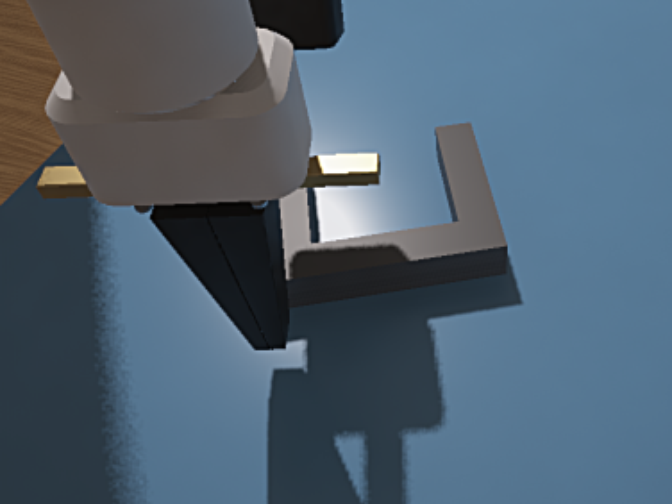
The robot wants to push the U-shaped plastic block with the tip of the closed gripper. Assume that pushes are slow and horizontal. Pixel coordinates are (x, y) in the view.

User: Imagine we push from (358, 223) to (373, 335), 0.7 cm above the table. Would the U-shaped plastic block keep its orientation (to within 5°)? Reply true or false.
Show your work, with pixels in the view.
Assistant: In the view, it goes mostly down.
The center of mass is at (383, 223). Projected to the push's height, it's at (384, 228).
The push's line passes left of the center of mass.
Pushing down, left of the center of mass, turns it counterclockwise.
Answer: false
